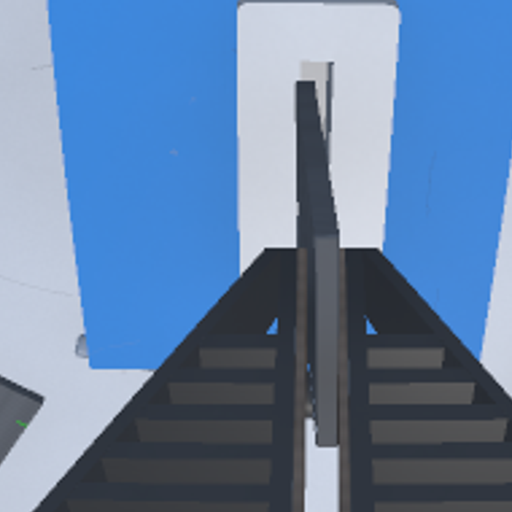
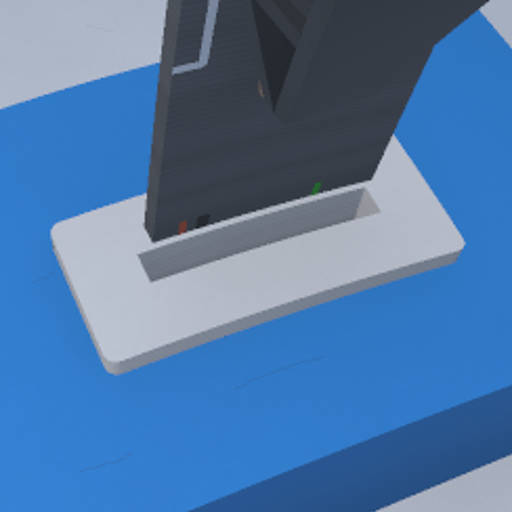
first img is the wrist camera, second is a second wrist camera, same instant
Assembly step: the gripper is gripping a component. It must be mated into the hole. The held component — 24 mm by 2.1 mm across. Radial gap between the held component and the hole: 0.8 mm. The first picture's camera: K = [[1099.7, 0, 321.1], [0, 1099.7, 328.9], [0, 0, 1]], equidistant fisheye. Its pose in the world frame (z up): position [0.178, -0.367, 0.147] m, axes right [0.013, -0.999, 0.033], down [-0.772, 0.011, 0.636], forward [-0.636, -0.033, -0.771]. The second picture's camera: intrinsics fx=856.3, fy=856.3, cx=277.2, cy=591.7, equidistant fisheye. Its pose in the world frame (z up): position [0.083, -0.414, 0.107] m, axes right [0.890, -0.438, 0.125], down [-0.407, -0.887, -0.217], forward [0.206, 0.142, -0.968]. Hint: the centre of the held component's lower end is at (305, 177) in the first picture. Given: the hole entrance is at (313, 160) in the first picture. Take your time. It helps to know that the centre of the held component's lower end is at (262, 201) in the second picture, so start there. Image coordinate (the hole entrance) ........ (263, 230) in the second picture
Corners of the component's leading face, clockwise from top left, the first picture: (294, 80), (314, 80), (315, 264), (298, 265)
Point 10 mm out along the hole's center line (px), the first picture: (316, 207)
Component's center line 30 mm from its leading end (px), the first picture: (325, 336)
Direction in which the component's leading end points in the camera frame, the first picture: [-0.07, -0.60, 0.80]
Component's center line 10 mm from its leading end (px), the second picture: (281, 134)
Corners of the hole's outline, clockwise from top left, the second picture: (137, 254), (365, 187), (381, 212), (150, 282)
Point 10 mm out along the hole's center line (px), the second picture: (275, 166)
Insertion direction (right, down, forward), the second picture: [-0.13, 0.22, 0.97]
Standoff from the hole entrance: 3.6 mm
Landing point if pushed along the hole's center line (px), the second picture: (258, 223)
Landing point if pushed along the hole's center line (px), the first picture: (305, 160)
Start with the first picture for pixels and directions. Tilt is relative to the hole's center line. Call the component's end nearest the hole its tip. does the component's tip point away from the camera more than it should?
yes
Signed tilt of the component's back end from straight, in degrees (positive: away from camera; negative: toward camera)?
-3°
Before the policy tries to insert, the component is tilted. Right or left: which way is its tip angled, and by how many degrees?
Left, 2 degrees
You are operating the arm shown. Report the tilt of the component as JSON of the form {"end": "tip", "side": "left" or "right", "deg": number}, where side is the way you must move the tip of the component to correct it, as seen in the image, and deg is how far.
{"end": "tip", "side": "right", "deg": 2}
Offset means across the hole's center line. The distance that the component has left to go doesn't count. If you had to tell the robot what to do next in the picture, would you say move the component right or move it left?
I'd say move it right.
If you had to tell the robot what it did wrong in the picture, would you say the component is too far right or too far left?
I'd say it's too far left.
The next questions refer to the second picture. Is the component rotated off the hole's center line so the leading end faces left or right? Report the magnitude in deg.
Left, 3°
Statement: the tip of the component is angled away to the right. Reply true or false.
false
